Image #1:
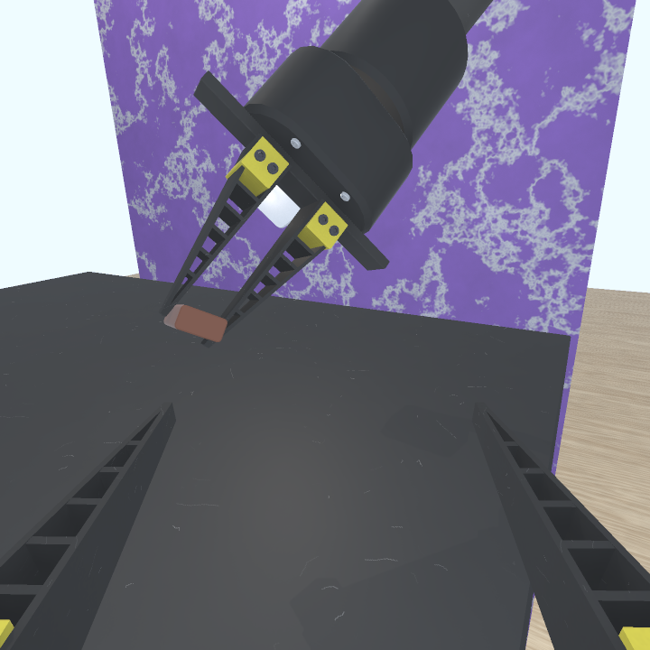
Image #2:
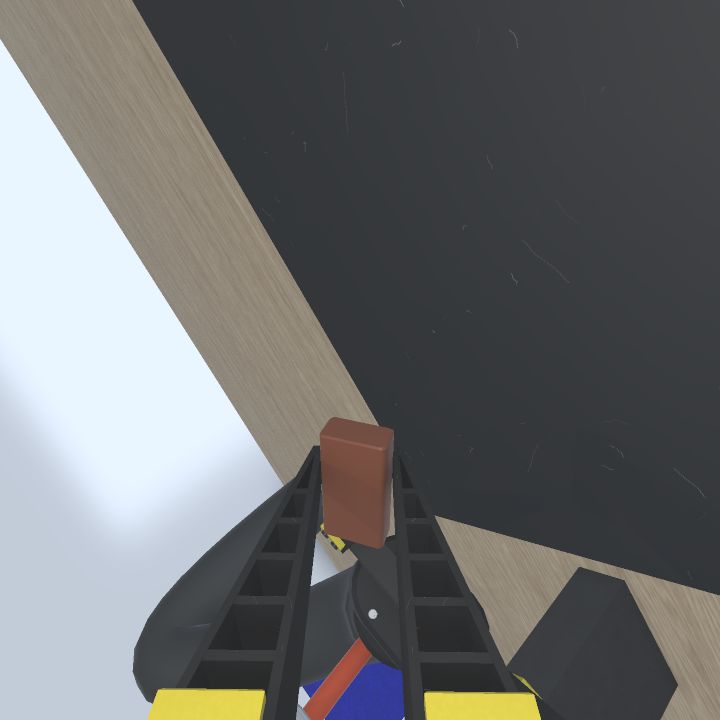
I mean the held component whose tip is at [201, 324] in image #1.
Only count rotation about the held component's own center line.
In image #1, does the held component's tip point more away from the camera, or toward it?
Toward
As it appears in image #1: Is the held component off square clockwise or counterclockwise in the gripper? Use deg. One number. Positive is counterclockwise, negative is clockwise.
18.1
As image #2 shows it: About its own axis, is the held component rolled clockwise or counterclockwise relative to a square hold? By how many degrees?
Clockwise, 18.1°
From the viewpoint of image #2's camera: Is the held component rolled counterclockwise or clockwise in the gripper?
Clockwise
